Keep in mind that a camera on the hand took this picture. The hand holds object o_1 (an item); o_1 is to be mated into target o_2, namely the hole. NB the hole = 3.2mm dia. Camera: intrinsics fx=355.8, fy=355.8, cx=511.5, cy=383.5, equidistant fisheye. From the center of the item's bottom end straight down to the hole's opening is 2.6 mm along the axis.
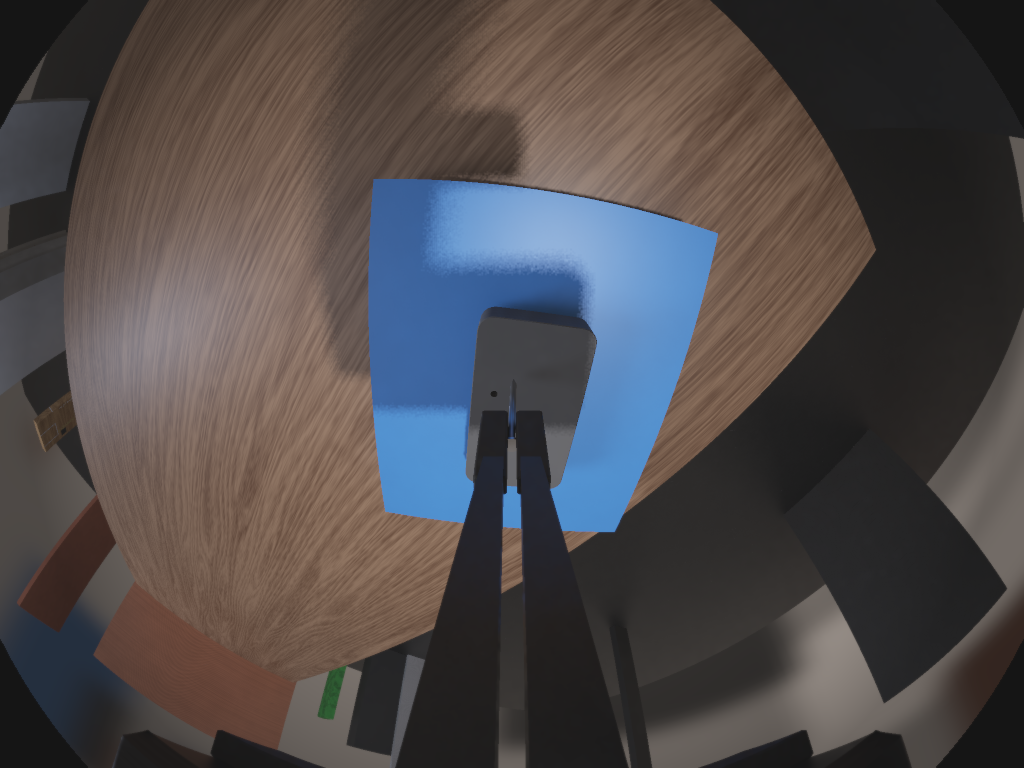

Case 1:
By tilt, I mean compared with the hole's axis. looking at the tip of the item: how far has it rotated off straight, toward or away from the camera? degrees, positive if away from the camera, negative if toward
-6°

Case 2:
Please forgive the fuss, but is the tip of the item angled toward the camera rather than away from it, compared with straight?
Yes

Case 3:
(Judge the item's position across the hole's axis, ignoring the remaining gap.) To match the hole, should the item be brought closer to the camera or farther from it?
Farther

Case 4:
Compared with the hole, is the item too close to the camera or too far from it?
Too close

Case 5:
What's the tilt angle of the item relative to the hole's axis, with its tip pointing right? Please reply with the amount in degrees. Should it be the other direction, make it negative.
1

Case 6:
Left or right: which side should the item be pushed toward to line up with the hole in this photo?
left
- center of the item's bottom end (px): (513, 379)
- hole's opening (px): (494, 394)
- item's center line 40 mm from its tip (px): (511, 442)
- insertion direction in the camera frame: [0.00, -0.46, 0.89]
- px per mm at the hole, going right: 2.2
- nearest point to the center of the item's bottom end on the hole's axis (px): (493, 396)
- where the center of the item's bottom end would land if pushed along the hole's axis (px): (513, 376)
